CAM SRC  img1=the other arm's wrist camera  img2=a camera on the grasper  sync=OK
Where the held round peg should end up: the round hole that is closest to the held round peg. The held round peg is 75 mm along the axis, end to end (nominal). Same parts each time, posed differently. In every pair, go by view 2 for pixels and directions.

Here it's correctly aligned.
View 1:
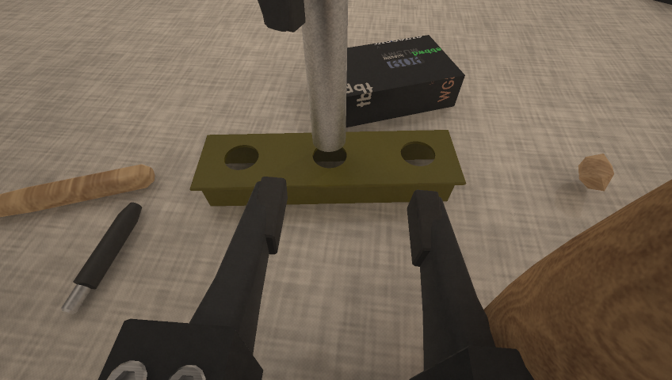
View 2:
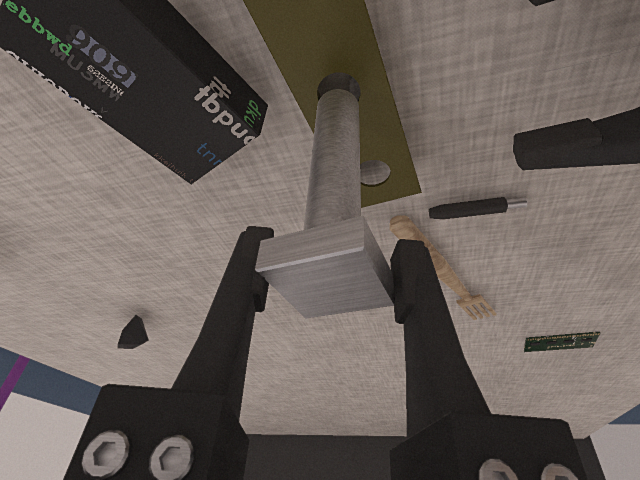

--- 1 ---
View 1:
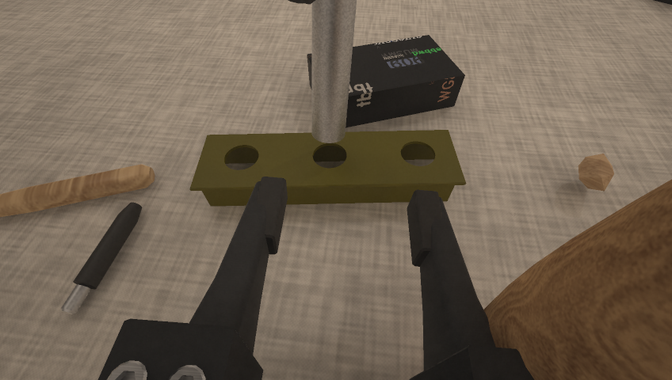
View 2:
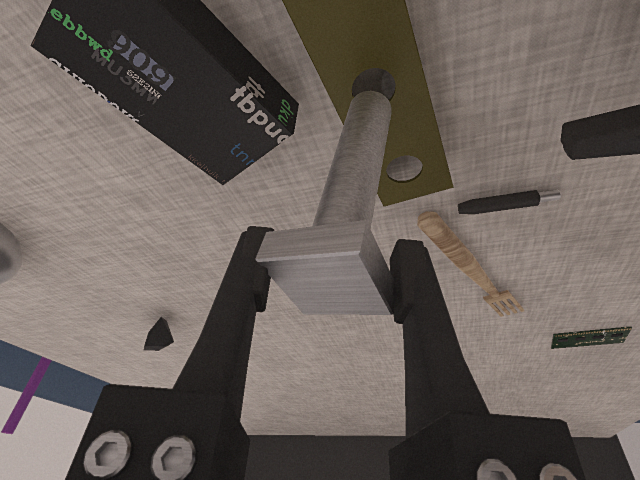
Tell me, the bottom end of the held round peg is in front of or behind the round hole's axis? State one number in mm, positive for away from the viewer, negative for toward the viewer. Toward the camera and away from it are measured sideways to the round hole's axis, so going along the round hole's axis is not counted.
0.7

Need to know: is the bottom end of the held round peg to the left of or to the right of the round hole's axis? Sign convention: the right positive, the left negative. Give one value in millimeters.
-1.7

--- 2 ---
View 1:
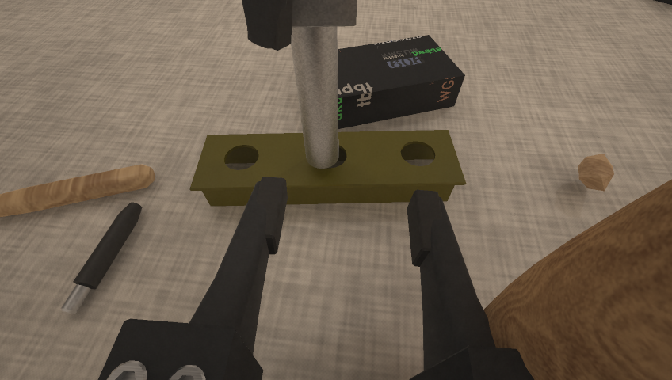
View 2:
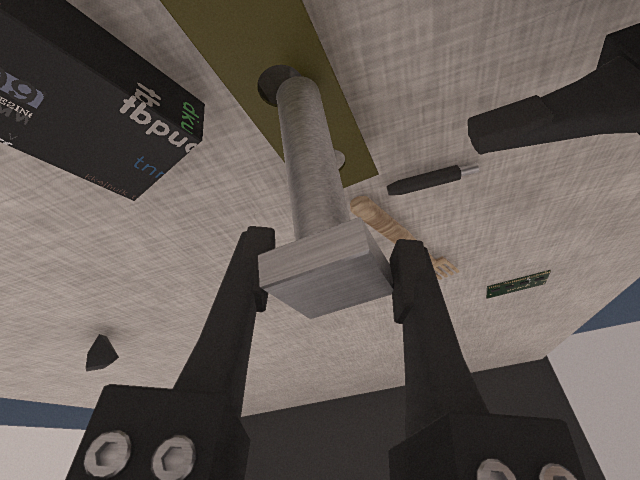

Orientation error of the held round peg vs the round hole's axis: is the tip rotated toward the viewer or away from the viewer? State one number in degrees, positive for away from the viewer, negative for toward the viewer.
0

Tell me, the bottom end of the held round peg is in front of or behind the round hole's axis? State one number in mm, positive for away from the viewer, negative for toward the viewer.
1.5

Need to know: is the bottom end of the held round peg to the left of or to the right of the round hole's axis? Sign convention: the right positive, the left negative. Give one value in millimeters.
5.5

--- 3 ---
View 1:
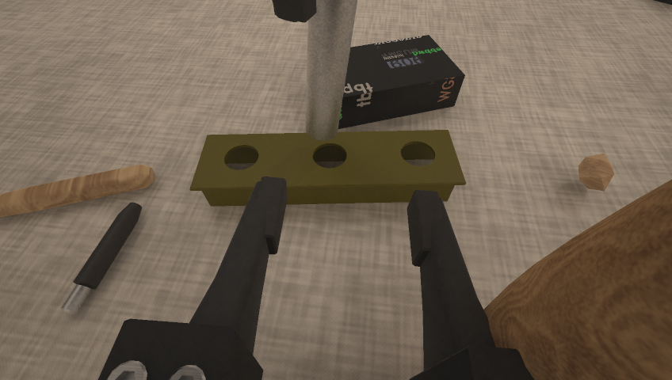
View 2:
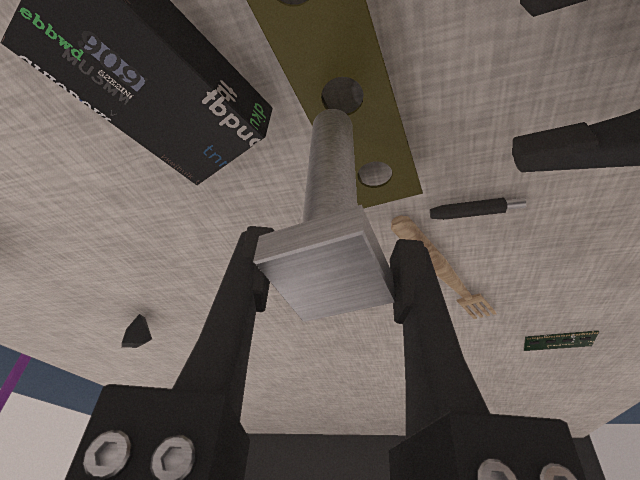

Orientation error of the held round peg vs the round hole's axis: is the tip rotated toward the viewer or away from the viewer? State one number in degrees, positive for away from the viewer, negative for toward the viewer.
8

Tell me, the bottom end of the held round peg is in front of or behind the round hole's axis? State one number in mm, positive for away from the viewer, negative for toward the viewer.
5.2

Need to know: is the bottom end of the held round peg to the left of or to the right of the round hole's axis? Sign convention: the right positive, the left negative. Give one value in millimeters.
-3.2

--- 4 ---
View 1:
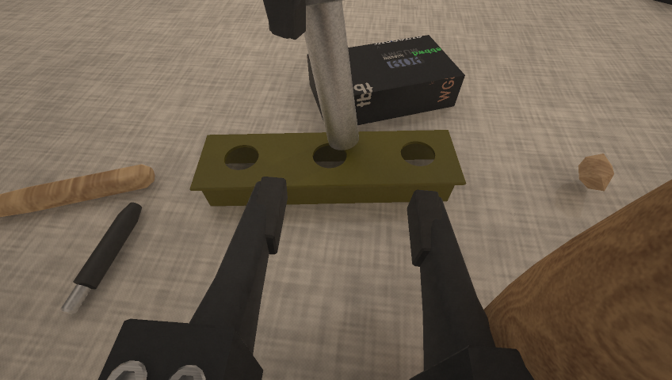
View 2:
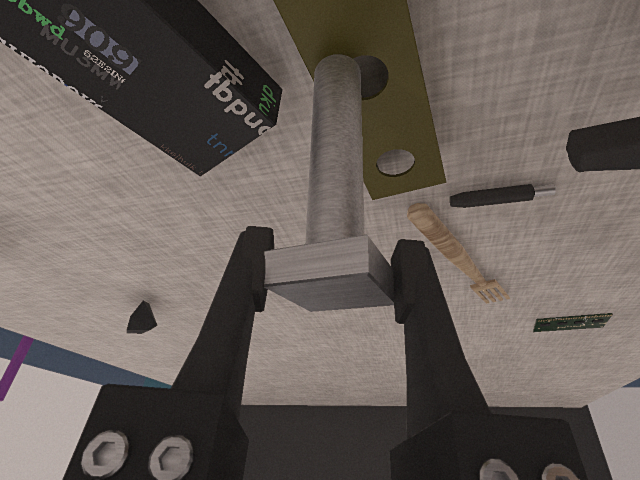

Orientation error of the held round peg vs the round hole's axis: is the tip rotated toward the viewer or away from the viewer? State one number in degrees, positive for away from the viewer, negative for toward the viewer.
-8

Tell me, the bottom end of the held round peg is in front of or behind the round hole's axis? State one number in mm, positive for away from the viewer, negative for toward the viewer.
-4.1

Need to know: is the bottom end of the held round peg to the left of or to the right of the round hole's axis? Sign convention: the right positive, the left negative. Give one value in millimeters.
-8.9

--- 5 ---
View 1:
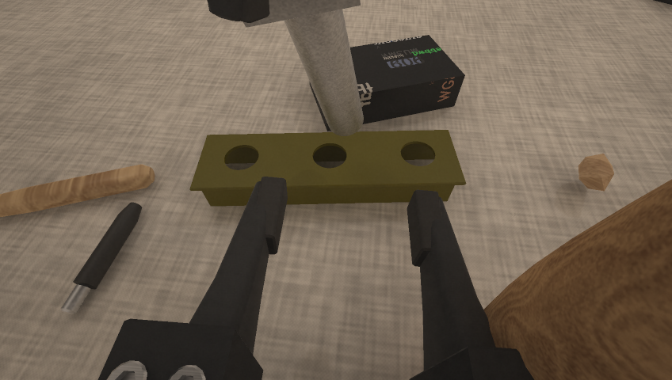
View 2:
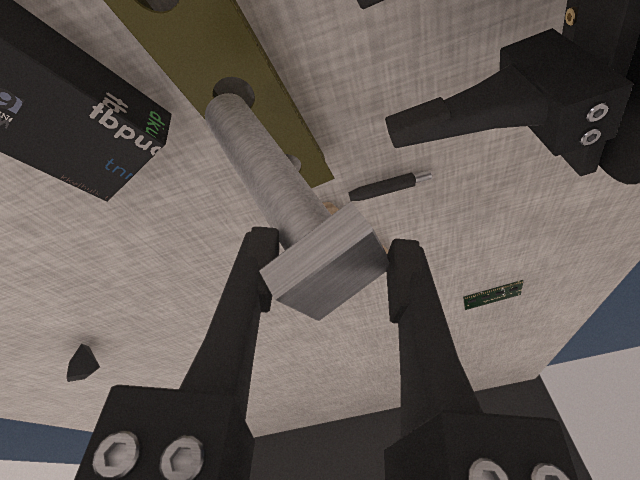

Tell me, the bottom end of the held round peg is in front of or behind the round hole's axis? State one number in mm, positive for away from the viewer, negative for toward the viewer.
-7.3

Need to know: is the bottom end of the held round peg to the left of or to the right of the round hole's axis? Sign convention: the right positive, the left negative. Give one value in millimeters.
-2.4
